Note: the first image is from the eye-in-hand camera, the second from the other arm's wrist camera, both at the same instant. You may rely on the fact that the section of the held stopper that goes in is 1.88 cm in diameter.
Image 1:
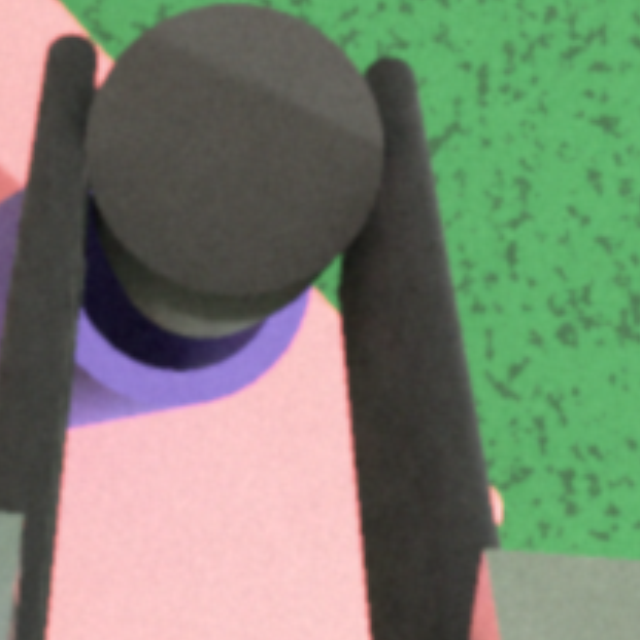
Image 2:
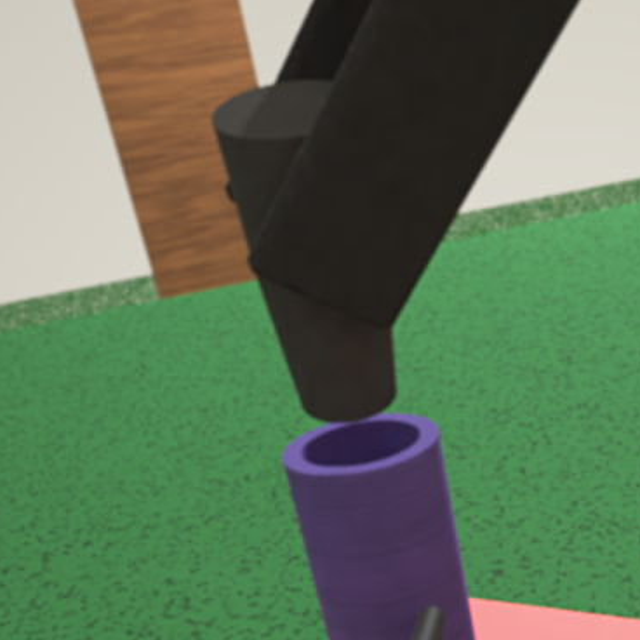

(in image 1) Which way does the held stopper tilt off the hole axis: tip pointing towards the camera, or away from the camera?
Away
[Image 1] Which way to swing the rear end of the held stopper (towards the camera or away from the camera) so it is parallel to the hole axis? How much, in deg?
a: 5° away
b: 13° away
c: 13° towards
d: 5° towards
b
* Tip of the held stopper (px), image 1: [204, 248]
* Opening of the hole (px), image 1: [177, 261]
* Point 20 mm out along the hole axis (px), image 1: [248, 232]
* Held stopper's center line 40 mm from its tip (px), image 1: [231, 158]
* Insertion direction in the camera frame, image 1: [-0.27, 0.20, 0.94]
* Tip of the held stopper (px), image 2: [349, 395]
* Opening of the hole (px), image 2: [360, 442]
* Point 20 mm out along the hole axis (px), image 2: [334, 319]
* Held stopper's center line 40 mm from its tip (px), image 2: [295, 139]
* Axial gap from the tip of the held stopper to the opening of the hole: 7.9 mm
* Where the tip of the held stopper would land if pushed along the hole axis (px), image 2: [359, 442]
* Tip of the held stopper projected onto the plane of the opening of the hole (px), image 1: [177, 258]
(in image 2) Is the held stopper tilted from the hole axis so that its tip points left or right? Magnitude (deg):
0°
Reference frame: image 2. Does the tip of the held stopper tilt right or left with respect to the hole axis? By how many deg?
0°
